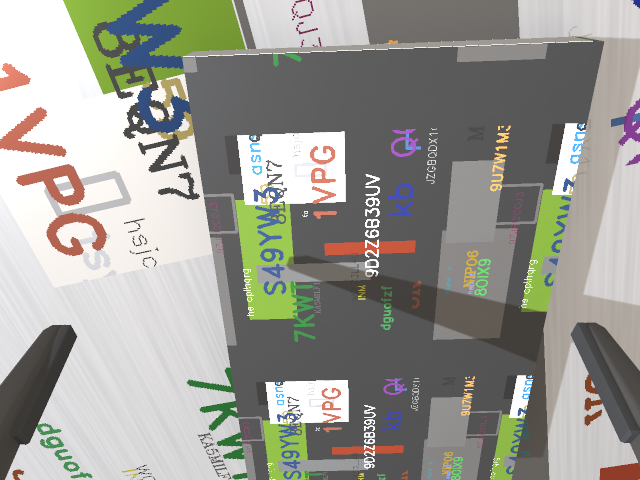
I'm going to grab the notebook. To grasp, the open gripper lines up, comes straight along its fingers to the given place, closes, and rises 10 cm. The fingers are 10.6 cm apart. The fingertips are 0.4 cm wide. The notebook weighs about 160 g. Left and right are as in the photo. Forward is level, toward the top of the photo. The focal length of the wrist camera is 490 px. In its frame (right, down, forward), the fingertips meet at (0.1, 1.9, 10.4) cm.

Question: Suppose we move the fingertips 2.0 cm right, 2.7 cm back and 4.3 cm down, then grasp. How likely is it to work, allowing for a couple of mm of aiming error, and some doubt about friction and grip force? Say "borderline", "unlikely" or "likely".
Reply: likely

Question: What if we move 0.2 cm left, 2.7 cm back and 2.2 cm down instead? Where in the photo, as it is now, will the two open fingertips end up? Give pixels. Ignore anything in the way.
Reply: (126, 359) and (507, 357)
